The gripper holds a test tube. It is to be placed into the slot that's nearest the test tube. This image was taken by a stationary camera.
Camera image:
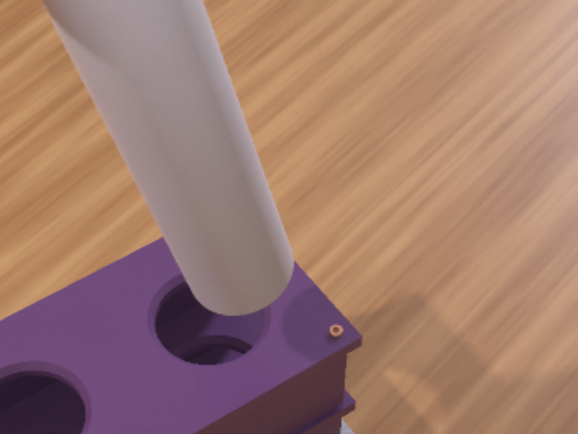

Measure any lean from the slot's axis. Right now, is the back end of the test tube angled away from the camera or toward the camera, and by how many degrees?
Toward the camera, 5 degrees
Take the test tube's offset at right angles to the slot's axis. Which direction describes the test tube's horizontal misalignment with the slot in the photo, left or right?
Right
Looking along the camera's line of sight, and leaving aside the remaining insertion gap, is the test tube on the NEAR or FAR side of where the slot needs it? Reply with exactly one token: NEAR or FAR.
NEAR
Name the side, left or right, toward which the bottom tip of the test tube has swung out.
right
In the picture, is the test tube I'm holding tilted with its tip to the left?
No
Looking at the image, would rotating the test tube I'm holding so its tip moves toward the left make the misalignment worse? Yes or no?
No
